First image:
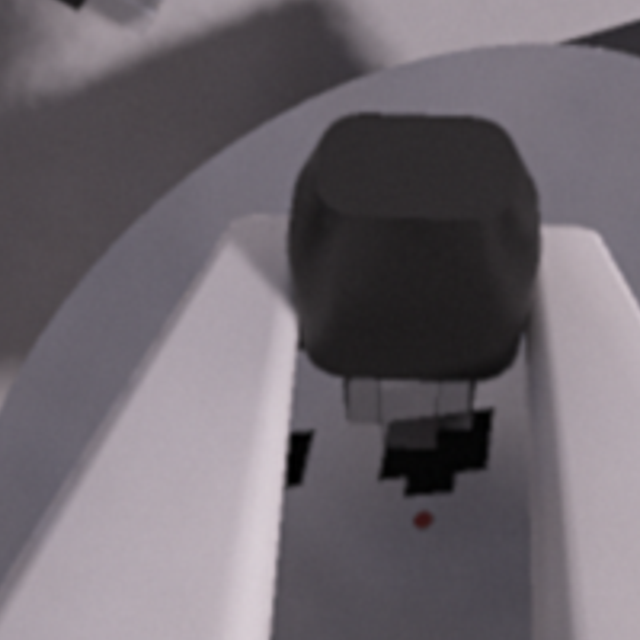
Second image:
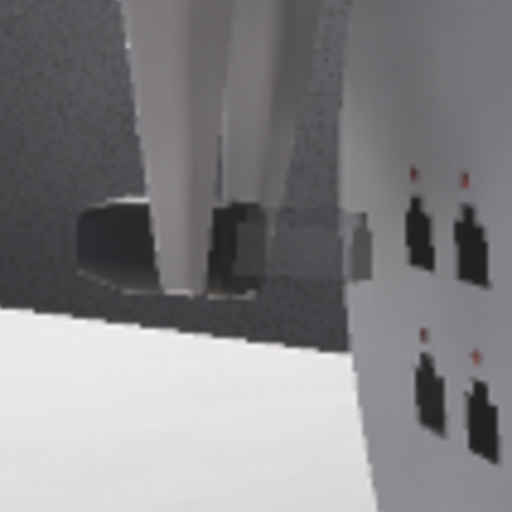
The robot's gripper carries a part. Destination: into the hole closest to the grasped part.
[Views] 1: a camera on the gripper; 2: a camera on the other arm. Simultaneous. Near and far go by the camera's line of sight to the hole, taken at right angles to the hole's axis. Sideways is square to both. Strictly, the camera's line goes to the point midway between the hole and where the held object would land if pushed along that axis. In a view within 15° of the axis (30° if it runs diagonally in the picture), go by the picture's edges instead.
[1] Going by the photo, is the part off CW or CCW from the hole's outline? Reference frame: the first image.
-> It's off 5° CCW.
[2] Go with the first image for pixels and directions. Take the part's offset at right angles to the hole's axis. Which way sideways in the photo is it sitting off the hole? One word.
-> right
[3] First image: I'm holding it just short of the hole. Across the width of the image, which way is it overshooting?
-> To the right.
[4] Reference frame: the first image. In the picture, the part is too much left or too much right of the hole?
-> Too much right
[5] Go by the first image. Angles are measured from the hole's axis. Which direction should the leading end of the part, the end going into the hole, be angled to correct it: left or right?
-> right
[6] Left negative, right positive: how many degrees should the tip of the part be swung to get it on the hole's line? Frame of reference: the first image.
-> 17°
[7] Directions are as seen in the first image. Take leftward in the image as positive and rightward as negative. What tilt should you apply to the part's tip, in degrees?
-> -17°
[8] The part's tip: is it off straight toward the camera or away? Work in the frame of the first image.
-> Away, by 24°.
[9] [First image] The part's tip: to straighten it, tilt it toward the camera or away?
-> Toward, by 24°.
